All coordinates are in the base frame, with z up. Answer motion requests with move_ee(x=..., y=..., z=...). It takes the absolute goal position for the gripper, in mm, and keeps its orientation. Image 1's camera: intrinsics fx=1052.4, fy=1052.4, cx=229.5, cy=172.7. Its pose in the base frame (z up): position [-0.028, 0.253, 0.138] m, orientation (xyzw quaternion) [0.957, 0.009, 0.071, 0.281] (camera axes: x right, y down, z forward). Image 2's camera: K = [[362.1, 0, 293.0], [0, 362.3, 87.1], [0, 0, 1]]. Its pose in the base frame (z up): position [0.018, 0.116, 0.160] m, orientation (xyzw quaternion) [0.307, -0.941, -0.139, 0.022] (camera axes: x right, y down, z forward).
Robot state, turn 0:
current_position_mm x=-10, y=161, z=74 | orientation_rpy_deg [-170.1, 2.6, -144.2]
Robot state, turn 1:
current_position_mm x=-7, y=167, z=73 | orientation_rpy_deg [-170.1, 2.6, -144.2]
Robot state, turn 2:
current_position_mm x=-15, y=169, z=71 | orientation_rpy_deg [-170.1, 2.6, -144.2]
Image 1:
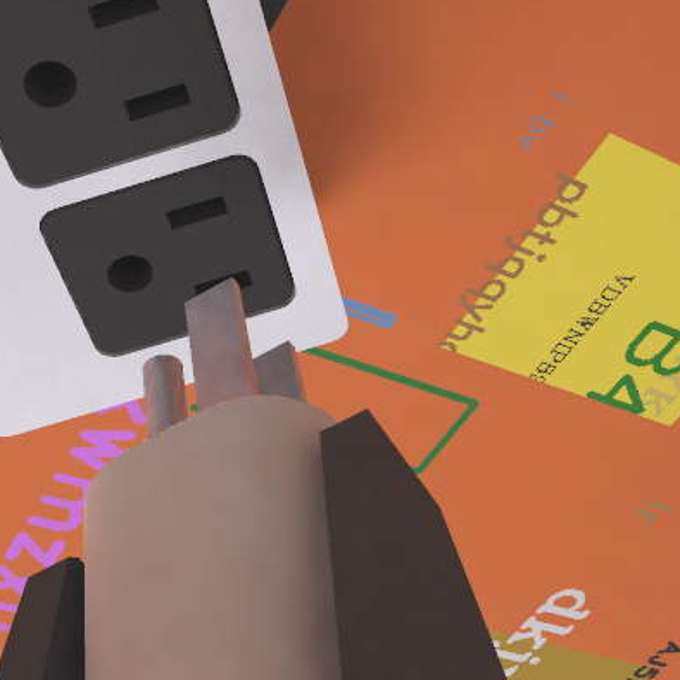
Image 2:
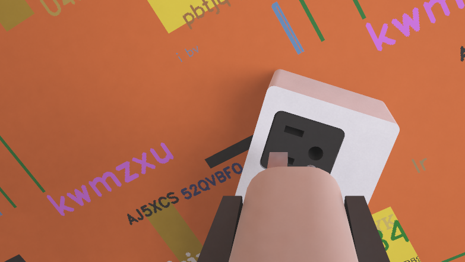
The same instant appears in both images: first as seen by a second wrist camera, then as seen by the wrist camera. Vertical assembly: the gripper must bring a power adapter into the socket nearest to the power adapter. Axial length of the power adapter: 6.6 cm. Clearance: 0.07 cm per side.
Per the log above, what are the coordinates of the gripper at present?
x=-15, y=169, z=71
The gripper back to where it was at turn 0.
move_ee(x=-10, y=161, z=74)
